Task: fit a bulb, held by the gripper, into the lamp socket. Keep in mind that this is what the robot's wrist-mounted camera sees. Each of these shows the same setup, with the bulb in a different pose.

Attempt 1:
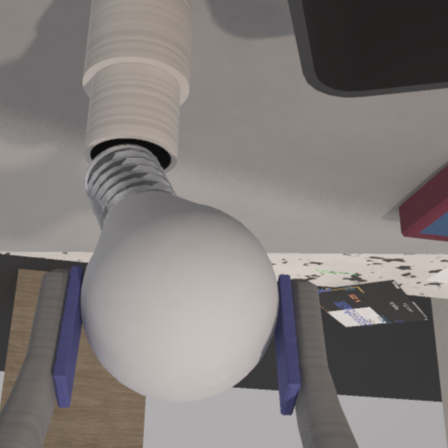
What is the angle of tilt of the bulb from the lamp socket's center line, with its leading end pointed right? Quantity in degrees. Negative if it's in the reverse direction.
-19

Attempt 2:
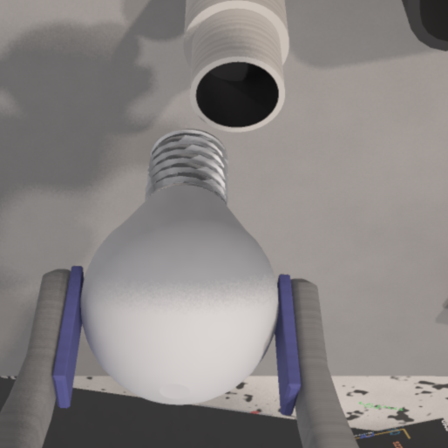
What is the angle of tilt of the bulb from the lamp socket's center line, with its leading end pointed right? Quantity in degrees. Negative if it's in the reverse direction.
1

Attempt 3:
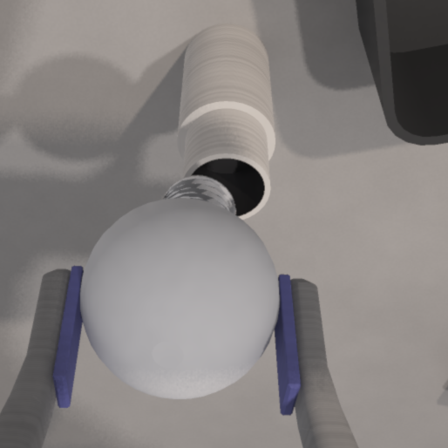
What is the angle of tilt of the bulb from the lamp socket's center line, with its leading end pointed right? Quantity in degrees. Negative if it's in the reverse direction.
3

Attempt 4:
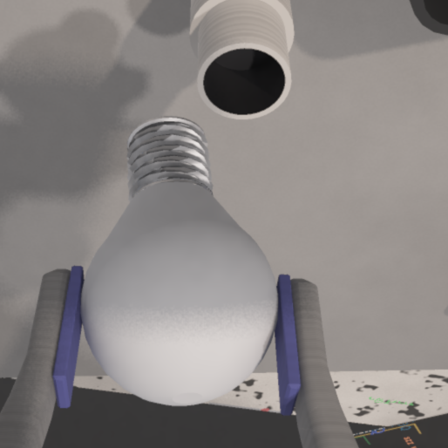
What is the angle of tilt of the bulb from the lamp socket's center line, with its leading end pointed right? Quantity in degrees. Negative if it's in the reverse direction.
-6

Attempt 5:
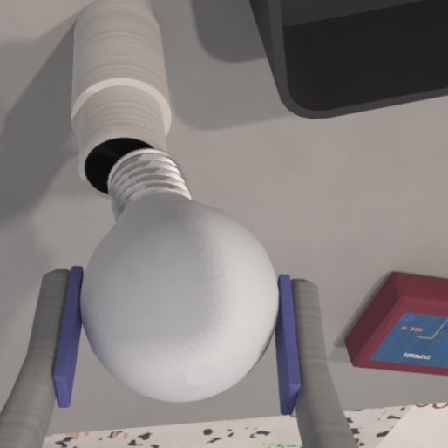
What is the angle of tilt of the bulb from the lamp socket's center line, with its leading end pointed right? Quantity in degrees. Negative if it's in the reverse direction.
-7

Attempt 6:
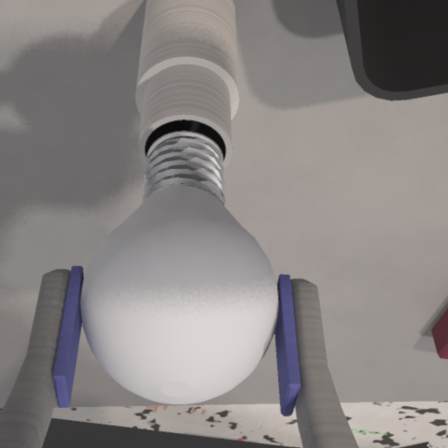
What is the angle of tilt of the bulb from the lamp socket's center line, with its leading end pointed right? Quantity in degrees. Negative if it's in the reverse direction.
0

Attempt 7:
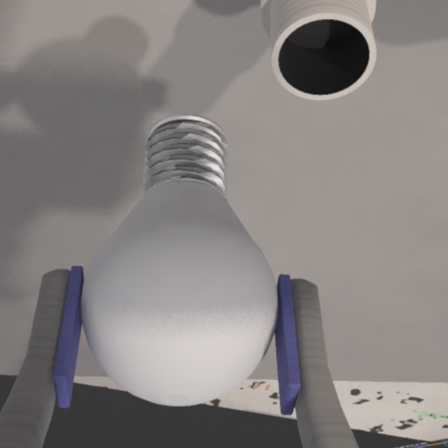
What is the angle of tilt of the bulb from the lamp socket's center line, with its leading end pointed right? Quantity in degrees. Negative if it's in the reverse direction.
-1
